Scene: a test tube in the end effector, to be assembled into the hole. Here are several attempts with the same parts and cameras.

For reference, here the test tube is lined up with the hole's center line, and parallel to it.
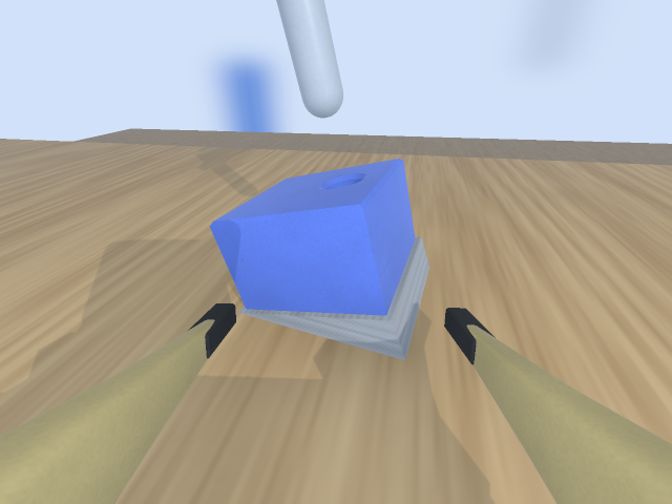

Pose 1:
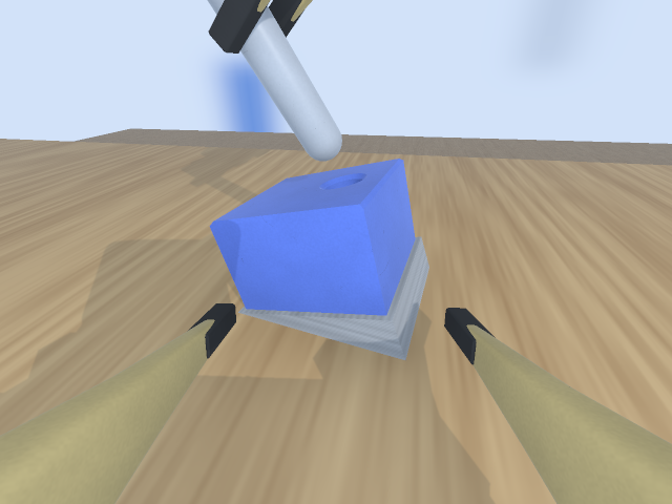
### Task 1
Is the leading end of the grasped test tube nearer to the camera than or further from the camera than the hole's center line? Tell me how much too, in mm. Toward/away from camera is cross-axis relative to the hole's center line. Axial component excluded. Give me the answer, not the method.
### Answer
Further, 1 mm

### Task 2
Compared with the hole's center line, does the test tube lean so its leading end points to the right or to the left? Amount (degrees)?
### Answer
Right, 18 degrees

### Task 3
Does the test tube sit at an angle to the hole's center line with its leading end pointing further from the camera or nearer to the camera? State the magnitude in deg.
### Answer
Further, 5 degrees
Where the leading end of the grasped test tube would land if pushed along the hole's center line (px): (338, 181)
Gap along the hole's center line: 9 mm

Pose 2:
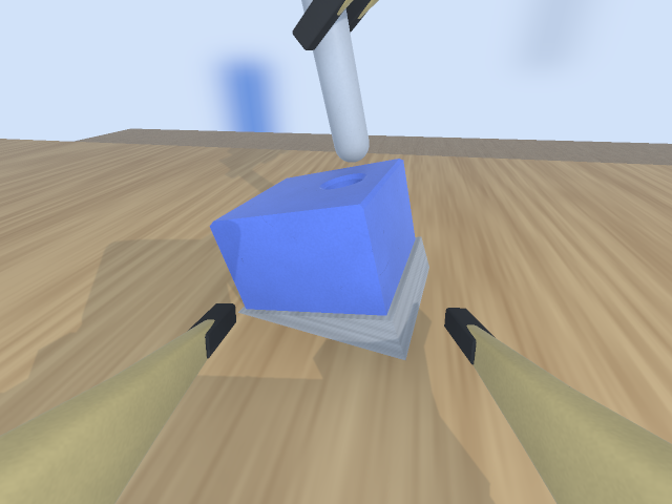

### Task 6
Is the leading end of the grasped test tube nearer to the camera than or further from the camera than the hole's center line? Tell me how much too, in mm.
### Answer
Further, 16 mm

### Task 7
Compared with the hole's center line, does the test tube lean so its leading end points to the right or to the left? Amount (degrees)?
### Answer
Left, 1 degree

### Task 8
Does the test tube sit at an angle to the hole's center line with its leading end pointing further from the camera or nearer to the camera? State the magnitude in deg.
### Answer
Further, 3 degrees
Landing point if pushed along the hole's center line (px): (356, 169)
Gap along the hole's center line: 3 mm

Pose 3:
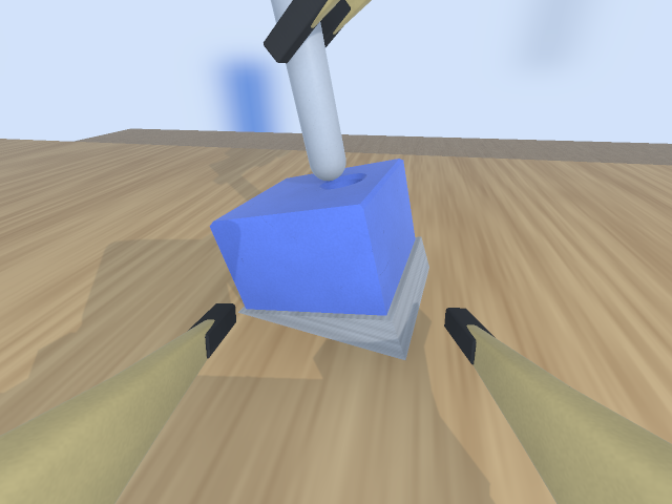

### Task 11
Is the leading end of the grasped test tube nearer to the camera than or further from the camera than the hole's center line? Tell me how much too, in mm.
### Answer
Further, 6 mm

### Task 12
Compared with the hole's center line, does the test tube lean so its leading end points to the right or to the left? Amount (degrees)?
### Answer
Left, 2 degrees

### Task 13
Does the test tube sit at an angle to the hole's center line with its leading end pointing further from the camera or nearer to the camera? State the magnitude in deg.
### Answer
Further, 1 degree
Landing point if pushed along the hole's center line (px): (331, 180)
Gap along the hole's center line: 0 mm

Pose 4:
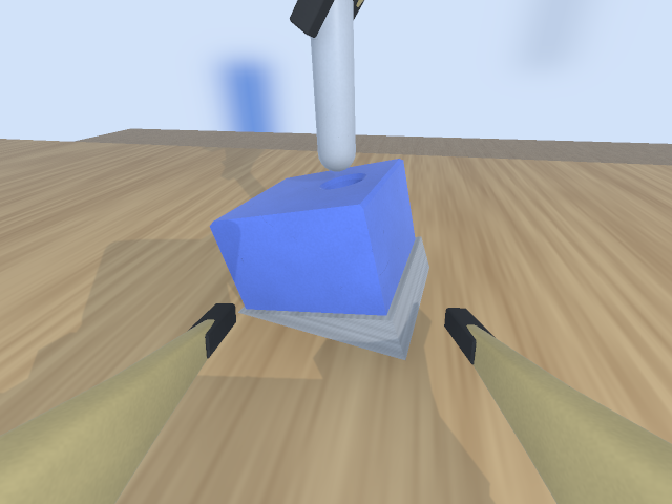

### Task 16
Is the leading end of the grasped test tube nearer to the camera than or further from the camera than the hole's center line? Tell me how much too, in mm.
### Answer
Further, 3 mm

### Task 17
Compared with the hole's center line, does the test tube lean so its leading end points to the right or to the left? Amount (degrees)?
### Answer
Left, 11 degrees

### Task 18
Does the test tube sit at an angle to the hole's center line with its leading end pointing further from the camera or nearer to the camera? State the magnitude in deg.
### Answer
Nearer, 1 degree
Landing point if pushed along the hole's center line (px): (339, 180)
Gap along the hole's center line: 4 mm

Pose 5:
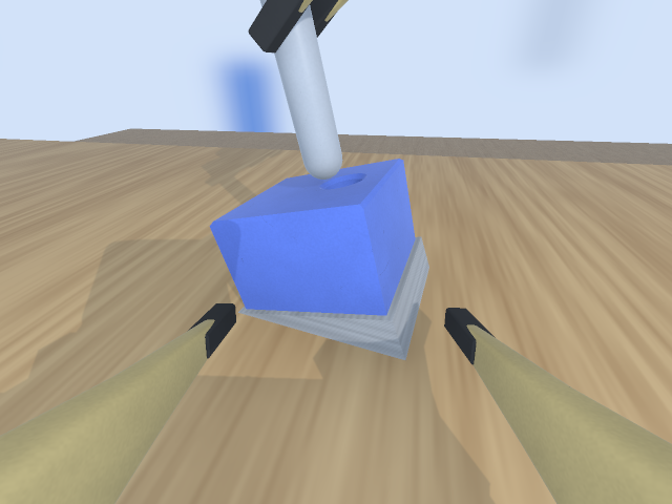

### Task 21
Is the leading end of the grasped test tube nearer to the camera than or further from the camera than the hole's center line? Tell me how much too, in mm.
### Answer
Nearer, 2 mm

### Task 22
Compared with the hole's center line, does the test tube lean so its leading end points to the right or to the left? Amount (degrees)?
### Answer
Left, 1 degree

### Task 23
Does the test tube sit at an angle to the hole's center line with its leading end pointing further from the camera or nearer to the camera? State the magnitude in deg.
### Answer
0 degrees
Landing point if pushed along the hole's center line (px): (329, 185)
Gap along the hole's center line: 3 mm
